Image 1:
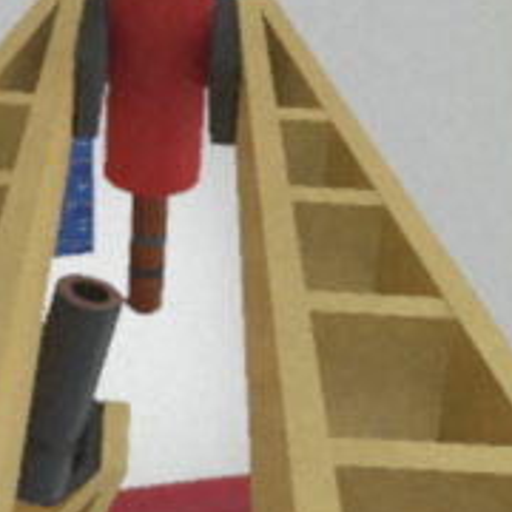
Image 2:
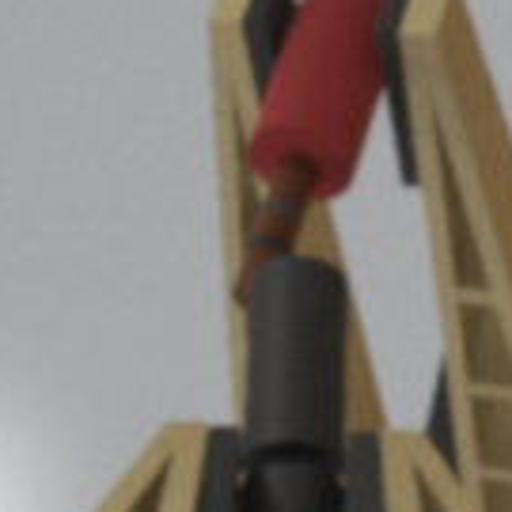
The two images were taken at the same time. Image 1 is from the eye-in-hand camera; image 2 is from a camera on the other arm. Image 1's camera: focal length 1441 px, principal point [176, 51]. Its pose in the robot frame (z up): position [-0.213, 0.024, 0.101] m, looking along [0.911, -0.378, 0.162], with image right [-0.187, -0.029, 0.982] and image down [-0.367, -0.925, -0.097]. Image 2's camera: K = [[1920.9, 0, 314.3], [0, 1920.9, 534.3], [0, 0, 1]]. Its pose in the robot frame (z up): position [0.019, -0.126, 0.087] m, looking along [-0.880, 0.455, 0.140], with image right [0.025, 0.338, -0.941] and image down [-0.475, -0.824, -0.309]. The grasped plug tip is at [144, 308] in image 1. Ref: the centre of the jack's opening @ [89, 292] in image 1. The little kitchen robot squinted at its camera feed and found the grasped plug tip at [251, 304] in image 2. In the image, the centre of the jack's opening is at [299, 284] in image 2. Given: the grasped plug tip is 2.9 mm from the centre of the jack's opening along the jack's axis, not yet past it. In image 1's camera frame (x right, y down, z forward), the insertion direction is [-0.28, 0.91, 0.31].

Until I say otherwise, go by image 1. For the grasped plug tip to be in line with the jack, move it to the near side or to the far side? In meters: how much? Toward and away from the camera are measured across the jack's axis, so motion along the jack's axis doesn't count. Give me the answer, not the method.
0.0053 m to the far side
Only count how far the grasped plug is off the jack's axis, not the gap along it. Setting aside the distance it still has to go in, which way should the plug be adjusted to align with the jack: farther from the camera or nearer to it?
Farther
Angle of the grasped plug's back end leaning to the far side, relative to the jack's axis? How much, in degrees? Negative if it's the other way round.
-5
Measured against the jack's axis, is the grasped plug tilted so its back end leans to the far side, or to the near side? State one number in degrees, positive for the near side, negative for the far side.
5
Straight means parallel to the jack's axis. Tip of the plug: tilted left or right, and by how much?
Right by 13°
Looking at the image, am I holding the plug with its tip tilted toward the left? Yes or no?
No
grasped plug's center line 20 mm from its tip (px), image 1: [155, 113]
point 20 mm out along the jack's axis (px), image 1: [146, 107]
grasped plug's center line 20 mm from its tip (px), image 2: [320, 107]
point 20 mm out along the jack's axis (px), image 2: [307, 68]
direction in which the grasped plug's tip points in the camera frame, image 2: [-0.26, 0.84, -0.48]
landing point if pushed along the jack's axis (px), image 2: [249, 336]
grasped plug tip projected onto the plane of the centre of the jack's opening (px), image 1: [135, 335]
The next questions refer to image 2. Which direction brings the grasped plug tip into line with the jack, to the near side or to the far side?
near side
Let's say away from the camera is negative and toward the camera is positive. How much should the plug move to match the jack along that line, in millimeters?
+6.7 mm
